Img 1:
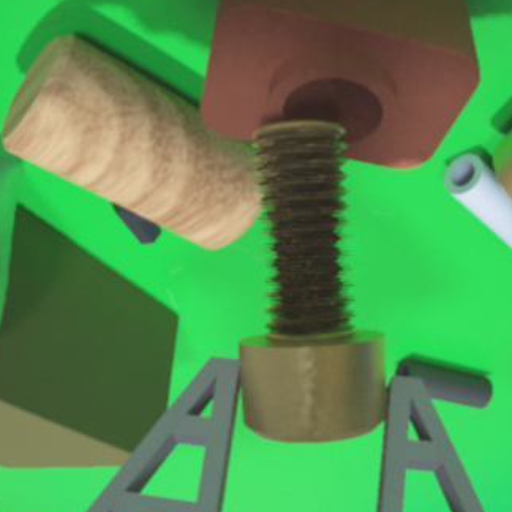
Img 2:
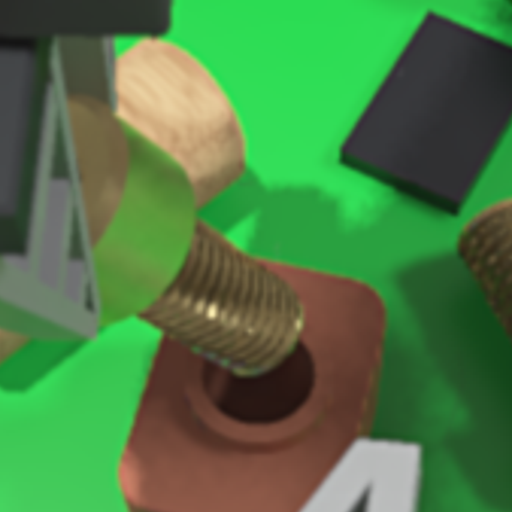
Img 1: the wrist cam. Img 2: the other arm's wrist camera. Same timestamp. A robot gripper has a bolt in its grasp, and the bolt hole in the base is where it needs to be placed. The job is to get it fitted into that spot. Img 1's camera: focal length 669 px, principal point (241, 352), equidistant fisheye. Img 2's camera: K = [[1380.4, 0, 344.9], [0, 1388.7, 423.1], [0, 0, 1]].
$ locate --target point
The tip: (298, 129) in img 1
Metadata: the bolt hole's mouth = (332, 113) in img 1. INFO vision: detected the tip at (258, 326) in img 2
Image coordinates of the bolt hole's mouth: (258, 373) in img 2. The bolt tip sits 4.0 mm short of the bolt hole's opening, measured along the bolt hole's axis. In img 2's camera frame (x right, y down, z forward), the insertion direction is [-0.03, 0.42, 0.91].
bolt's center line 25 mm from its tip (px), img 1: (307, 277)
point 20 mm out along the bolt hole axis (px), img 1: (331, 208)
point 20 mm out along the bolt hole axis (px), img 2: (255, 306)
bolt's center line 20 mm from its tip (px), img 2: (182, 277)
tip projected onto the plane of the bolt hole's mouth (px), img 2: (259, 339)
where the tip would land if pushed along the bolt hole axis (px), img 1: (299, 112)
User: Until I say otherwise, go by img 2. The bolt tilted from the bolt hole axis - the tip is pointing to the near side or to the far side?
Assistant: far side
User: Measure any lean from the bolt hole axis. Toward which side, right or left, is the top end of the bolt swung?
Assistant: left
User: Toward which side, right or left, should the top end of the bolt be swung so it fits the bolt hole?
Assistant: right
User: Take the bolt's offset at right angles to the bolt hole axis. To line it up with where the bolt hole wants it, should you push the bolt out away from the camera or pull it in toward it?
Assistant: Pull in
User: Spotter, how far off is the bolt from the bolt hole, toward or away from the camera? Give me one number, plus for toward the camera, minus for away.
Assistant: -5.8 mm
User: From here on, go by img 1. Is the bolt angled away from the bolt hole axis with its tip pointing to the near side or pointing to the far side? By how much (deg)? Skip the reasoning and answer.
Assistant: 30° to the near side
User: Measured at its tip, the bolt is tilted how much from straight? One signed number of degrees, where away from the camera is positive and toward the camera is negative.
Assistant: -30°
